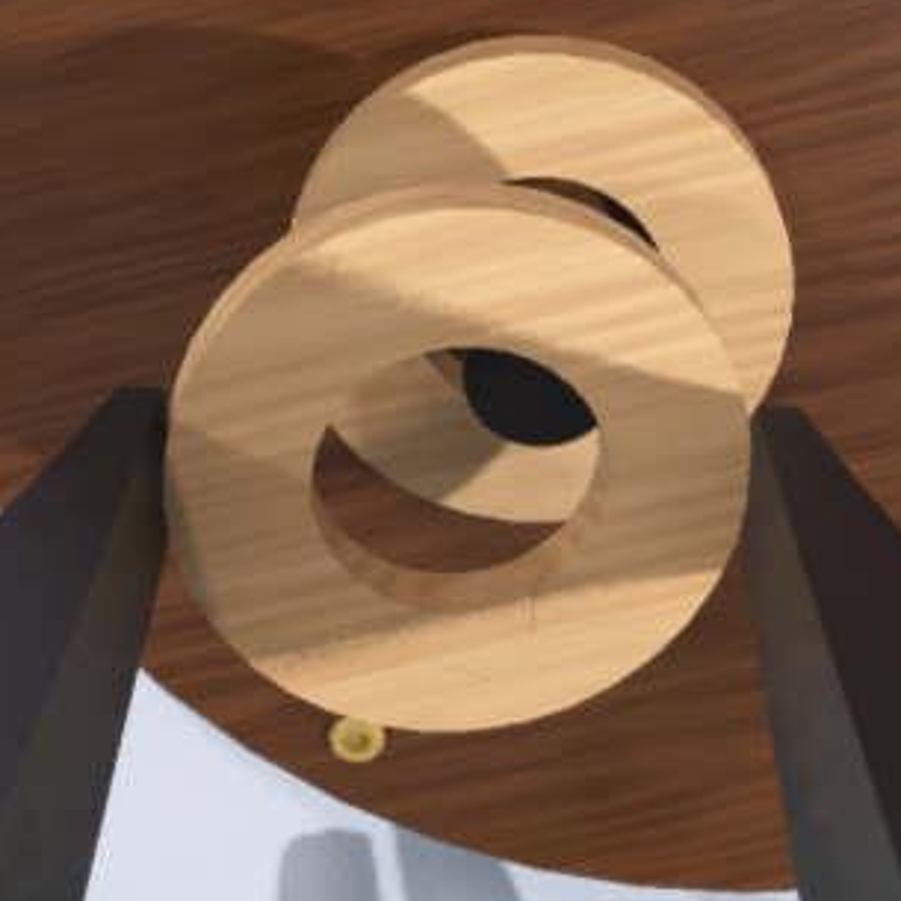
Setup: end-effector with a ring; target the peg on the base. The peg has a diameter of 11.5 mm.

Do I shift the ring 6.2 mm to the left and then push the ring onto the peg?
Not yet. That move goes the wrong way. Tilt the ring's back end 6 degrees to the left, pivoting on its leading end. Move the ring 6.2 mm to the right. Then guide it straight on.
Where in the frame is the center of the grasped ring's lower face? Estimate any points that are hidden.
(454, 447)
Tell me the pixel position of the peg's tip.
(541, 377)
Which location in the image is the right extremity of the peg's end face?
(621, 376)
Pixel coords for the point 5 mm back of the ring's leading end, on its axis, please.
(461, 481)
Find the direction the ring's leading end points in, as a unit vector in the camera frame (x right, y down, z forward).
[-0.10, -0.38, 0.92]
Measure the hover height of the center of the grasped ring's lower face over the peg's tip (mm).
6.7
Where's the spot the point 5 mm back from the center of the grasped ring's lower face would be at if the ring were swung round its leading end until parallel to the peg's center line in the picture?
(453, 481)
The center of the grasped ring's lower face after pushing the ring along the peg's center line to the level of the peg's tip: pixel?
(456, 403)
